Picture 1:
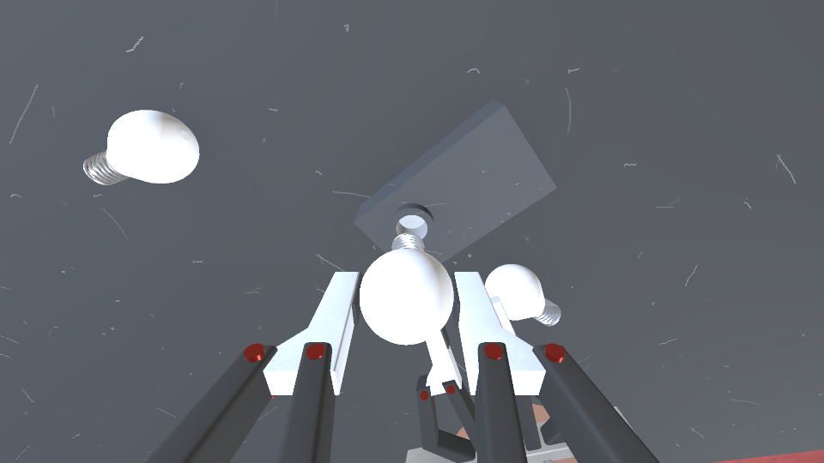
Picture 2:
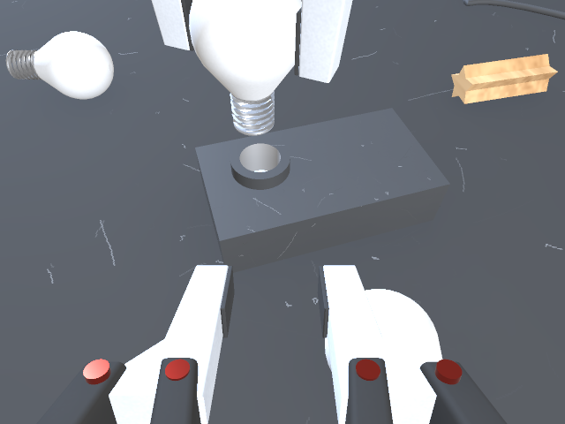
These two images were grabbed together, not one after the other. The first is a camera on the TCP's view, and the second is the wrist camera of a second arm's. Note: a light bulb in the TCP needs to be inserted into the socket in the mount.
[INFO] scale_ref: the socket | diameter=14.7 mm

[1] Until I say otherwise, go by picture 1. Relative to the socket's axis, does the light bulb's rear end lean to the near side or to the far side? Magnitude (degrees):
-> 1° to the near side
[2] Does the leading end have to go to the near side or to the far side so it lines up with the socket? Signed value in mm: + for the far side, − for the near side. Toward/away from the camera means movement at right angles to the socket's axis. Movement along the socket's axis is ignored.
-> -0.1
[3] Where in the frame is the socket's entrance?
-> [411, 229]
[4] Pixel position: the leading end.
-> [408, 246]
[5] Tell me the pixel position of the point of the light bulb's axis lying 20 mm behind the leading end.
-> [407, 273]
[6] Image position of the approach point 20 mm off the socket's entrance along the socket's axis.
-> [411, 252]
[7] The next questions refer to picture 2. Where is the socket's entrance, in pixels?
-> [260, 157]
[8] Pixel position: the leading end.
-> [254, 123]
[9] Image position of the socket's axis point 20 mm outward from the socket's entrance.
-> [257, 112]
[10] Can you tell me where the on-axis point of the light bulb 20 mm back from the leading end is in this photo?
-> [250, 68]
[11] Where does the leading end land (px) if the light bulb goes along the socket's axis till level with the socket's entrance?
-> [256, 156]
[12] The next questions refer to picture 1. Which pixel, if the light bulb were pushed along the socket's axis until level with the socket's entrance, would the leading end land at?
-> [408, 229]
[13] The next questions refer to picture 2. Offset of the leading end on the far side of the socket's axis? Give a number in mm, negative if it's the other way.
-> 0.6
